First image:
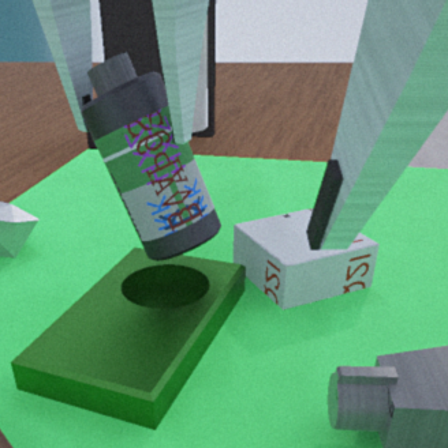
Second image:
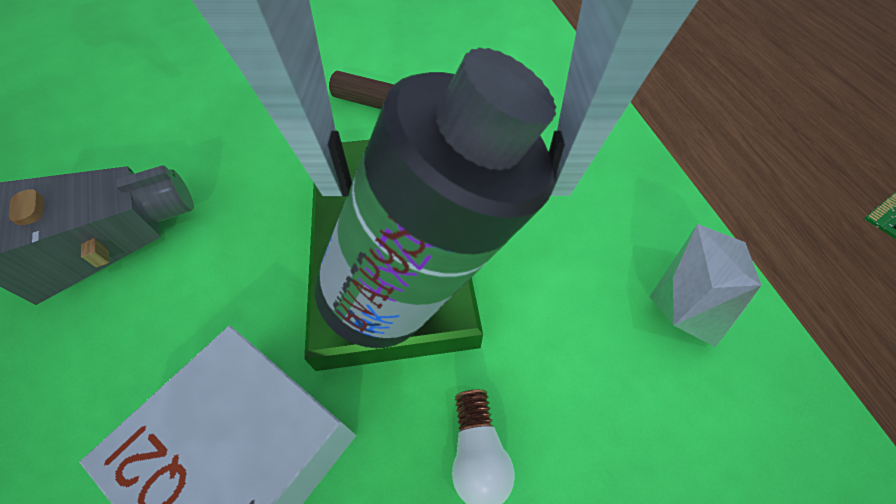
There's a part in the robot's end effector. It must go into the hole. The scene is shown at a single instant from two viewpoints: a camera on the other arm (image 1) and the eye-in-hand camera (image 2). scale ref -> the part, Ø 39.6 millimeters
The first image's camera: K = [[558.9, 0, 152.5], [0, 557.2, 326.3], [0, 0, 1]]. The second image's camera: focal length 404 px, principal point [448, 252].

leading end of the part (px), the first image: [185, 244]
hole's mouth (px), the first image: [165, 285]
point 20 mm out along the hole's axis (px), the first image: [163, 247]
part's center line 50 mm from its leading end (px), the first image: [143, 147]
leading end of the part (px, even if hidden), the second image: [372, 294]
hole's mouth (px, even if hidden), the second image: [381, 263]
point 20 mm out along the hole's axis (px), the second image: [374, 234]
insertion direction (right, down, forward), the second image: [0.00, 0.55, 0.84]
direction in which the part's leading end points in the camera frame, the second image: [-0.42, 0.51, 0.75]
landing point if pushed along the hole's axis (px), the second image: [377, 310]
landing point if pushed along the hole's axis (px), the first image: [186, 267]
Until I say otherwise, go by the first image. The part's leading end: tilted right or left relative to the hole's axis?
right
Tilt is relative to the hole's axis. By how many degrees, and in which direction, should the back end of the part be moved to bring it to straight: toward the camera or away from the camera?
13°, toward the camera
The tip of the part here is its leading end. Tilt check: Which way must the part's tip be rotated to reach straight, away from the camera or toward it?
The tip must be rotated 13° away from the camera.
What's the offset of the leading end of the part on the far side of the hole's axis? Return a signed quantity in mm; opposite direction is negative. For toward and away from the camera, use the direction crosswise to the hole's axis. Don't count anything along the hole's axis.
+17.5
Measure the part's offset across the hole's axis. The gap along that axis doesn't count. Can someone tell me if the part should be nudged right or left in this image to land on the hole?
It should be nudged left.
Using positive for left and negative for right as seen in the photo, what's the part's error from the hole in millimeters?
-10.7 mm
